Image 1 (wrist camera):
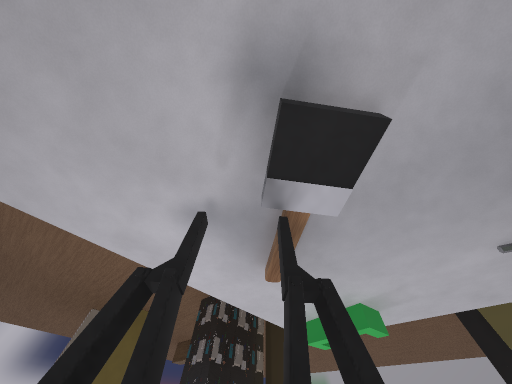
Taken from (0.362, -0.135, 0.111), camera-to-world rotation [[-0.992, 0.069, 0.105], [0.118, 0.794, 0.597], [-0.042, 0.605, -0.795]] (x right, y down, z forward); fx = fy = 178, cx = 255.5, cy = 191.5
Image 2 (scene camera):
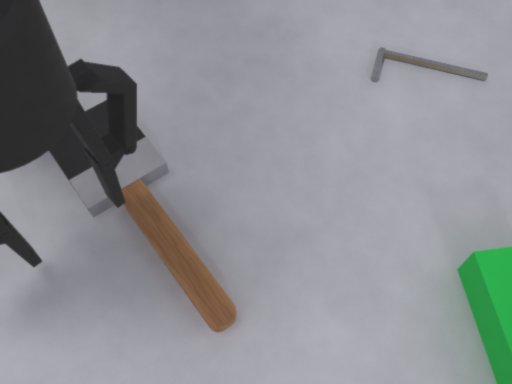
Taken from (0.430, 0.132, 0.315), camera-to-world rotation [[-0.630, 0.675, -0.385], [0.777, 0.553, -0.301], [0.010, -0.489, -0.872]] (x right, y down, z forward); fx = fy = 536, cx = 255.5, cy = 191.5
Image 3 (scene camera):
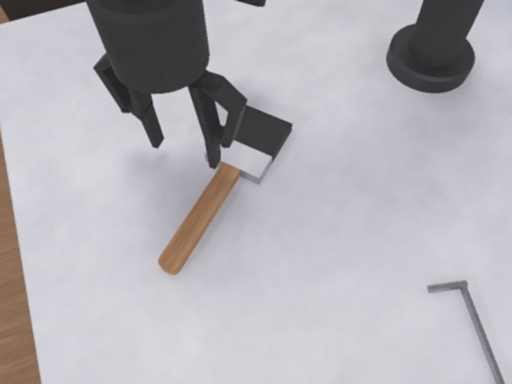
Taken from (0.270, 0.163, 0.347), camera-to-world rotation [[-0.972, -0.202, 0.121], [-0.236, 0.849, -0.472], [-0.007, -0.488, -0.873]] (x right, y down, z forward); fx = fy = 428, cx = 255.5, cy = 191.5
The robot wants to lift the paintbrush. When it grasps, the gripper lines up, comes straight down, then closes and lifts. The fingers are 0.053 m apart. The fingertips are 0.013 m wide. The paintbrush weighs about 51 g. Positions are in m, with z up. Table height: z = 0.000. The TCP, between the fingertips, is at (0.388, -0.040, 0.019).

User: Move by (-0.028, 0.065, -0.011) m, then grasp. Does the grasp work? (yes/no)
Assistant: yes

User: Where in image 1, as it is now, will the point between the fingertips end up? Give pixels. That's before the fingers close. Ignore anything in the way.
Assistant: (282, 256)

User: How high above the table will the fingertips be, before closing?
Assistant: 0.008 m
